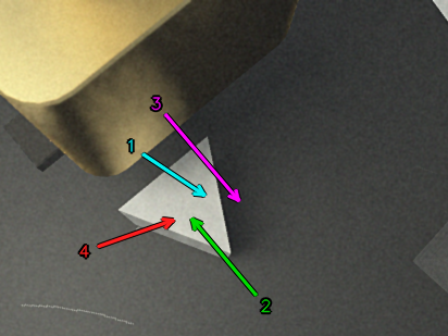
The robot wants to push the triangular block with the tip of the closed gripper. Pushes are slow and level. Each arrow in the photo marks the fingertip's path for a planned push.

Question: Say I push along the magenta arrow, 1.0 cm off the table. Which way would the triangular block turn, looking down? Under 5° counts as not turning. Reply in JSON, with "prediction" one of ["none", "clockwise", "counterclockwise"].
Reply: {"prediction": "clockwise"}
